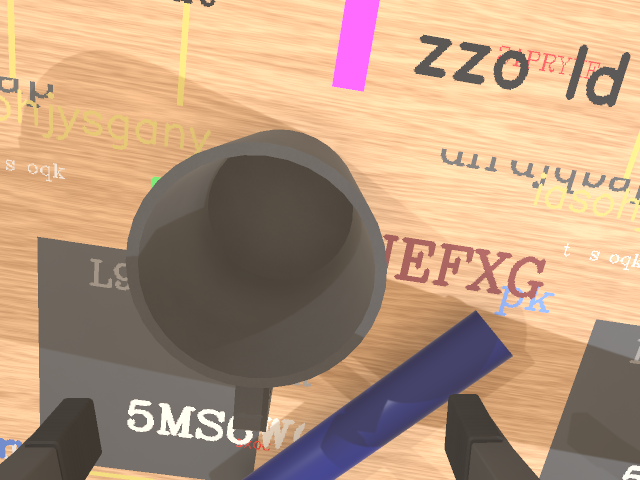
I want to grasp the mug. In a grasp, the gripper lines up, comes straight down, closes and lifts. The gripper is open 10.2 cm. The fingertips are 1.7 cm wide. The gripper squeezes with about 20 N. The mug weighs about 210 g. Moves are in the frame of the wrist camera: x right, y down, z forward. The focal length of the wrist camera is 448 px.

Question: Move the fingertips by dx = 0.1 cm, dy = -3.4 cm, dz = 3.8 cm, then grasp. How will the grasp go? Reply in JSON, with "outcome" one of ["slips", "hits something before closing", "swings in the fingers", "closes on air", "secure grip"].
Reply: {"outcome": "secure grip"}

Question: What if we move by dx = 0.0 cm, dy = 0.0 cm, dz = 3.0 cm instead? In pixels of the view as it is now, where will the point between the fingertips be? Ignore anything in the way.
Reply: (282, 390)
